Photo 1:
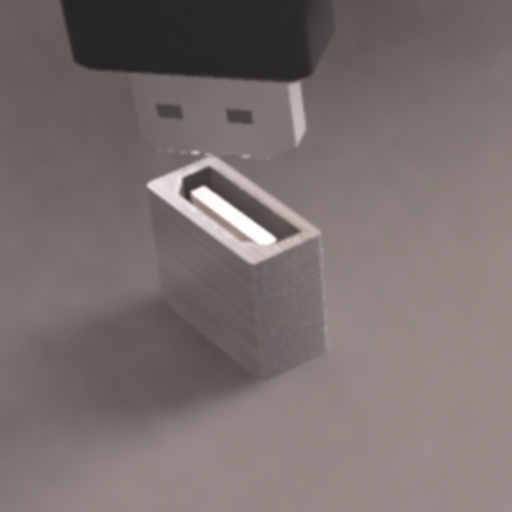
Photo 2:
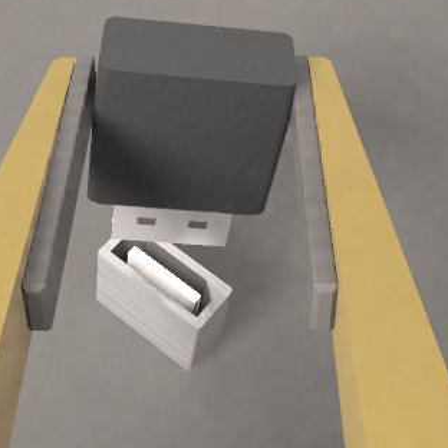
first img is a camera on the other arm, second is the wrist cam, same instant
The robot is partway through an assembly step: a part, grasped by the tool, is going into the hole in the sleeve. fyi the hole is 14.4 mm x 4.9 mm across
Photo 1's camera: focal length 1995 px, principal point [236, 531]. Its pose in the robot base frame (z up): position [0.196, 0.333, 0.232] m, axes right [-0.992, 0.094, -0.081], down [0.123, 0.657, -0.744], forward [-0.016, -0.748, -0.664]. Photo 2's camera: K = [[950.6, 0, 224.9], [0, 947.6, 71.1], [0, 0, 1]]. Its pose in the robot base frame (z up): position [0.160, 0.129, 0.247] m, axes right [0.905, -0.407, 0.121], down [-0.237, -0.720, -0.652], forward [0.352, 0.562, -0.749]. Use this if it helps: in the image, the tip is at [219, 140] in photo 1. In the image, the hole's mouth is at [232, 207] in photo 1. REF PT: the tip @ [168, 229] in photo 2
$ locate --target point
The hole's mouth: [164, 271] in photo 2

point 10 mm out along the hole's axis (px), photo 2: [170, 230]
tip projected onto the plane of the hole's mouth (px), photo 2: [164, 260]

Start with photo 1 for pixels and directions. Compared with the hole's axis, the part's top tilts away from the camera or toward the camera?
toward

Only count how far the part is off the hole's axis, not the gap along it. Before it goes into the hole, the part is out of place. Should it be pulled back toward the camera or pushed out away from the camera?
Pushed out
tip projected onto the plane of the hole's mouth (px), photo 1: [227, 217]
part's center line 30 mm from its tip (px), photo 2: [199, 55]
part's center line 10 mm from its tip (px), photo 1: [202, 38]
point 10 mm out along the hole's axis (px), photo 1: [222, 107]

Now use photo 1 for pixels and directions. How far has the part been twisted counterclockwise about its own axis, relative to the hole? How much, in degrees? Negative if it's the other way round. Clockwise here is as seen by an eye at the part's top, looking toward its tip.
37

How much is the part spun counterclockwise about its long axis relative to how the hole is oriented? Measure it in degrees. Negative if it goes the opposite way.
37
